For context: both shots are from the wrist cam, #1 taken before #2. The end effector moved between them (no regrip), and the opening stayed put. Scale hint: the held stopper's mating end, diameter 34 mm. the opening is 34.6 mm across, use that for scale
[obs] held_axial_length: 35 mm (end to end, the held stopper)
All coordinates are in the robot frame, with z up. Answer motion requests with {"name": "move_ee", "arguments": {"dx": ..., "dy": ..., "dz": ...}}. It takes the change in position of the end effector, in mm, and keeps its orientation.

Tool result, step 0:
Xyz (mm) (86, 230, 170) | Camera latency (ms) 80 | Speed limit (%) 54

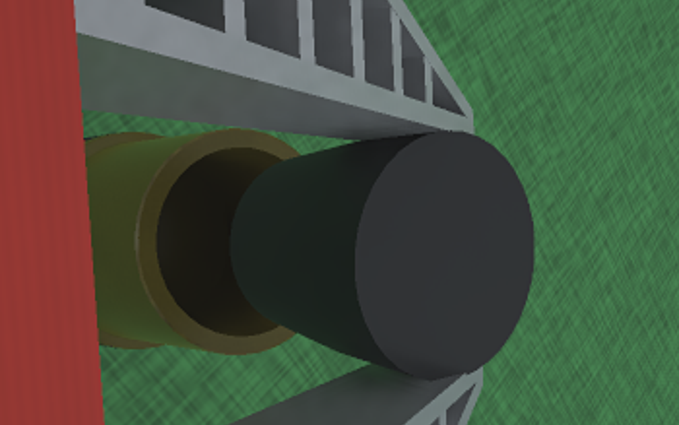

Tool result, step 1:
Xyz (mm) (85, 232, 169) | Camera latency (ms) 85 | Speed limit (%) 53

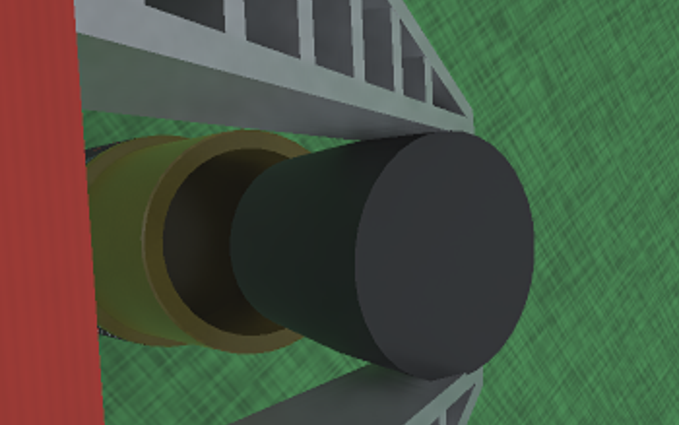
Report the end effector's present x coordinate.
85 mm
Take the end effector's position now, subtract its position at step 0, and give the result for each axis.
(-1, 2, -1)
